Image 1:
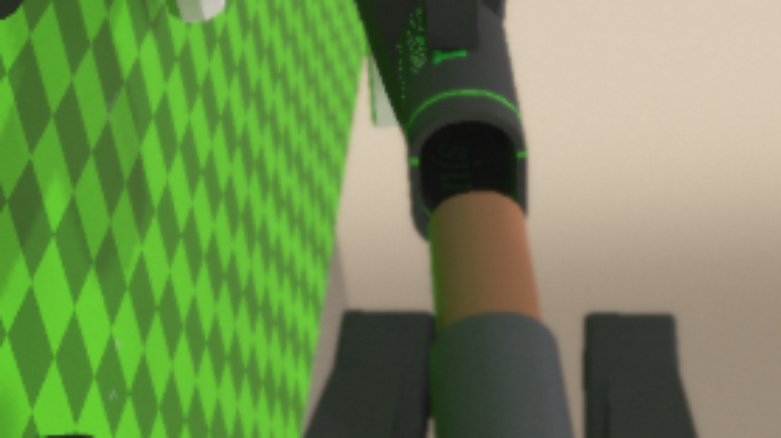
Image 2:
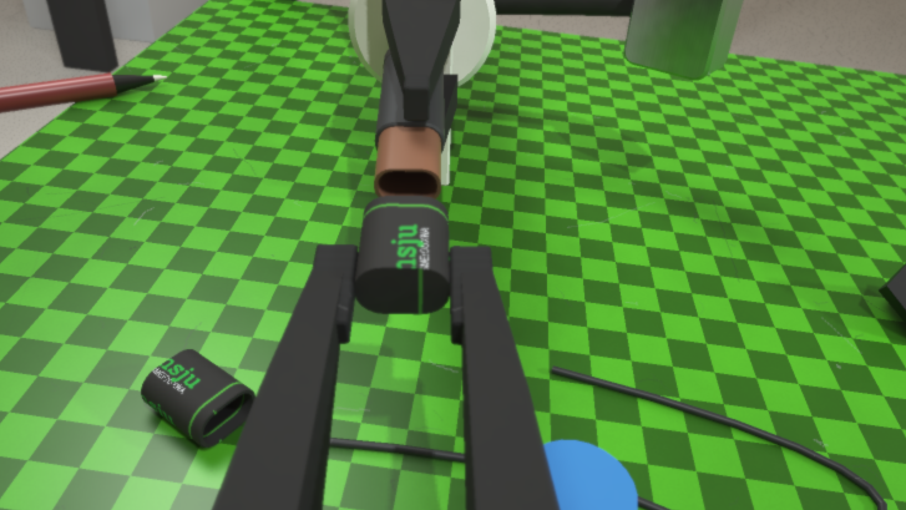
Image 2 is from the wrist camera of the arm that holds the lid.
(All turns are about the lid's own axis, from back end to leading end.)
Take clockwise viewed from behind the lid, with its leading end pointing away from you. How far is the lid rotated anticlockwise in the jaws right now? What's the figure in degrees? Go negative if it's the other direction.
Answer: 0
